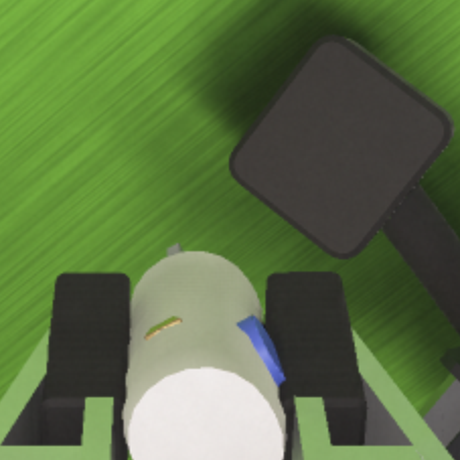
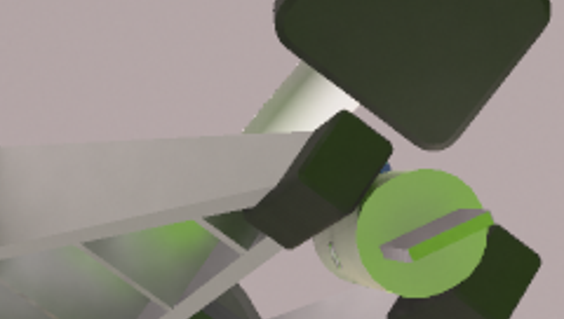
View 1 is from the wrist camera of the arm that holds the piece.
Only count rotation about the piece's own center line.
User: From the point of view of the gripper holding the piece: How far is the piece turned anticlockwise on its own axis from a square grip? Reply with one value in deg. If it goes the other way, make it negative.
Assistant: +29

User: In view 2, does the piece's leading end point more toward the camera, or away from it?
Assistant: toward
